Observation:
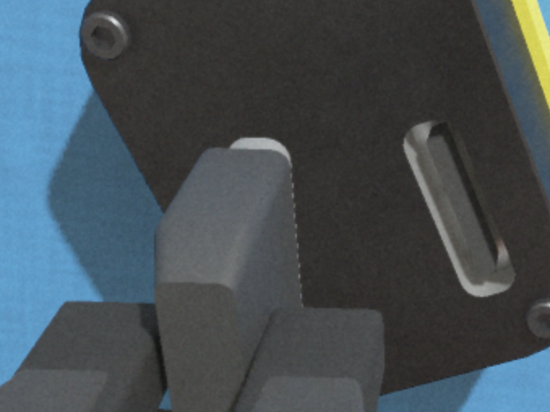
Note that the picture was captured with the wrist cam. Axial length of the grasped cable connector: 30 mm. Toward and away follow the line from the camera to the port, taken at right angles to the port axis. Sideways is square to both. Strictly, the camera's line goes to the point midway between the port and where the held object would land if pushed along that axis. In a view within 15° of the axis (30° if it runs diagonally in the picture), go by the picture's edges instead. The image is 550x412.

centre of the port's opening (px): (460, 212)

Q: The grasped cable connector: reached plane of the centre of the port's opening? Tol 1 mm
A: no
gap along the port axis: 18 mm
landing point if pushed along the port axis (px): (303, 175)
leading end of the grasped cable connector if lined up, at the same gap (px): (442, 280)
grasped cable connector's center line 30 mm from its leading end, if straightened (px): (186, 385)

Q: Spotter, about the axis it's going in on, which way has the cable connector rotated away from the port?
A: Clockwise

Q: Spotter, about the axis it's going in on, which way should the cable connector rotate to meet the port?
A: Counterclockwise

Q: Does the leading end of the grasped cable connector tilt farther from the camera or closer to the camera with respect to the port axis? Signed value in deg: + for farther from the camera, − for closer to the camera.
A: 3

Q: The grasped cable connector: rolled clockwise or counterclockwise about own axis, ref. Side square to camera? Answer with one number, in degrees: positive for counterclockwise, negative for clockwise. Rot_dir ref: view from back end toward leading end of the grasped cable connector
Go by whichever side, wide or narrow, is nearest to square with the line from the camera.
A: 25

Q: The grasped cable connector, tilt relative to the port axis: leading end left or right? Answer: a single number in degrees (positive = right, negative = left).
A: -3

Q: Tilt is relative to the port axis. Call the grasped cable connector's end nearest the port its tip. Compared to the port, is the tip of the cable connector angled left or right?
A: Left.
